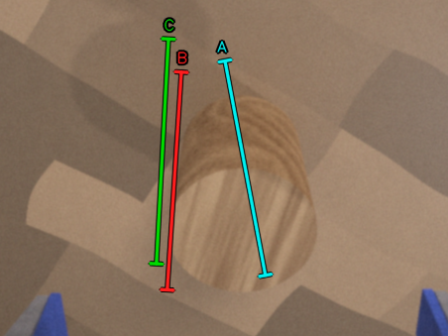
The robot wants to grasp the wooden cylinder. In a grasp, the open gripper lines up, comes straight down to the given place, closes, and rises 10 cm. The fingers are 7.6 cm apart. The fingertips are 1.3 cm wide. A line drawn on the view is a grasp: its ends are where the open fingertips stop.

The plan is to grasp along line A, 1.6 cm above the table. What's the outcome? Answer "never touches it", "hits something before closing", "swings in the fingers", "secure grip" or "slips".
secure grip
